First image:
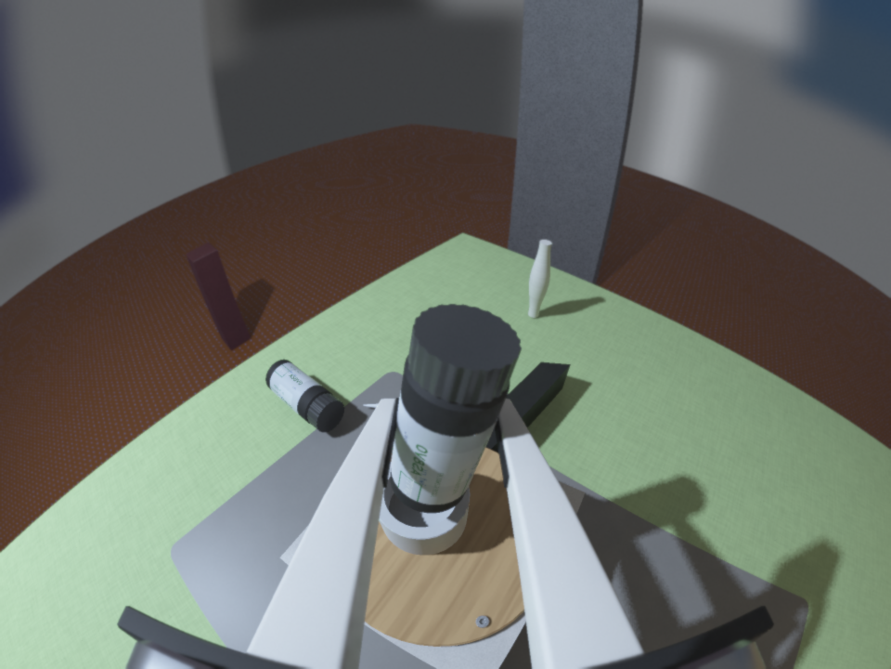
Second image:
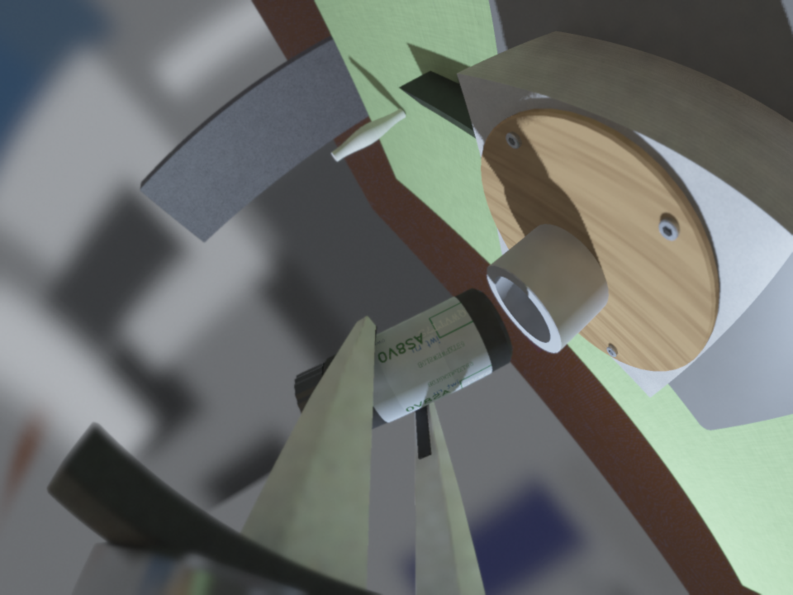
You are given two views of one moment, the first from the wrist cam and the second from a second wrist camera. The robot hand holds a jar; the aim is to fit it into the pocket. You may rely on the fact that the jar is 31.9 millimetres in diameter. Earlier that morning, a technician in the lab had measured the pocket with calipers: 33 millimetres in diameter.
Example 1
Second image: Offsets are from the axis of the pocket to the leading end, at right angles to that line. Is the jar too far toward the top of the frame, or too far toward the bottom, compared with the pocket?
Too far toward the top
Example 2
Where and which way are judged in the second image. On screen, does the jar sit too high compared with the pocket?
Yes
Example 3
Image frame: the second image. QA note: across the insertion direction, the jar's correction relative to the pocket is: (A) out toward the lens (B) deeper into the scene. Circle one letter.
B
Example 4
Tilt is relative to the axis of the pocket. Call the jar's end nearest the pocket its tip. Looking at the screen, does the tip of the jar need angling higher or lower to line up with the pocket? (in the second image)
Higher
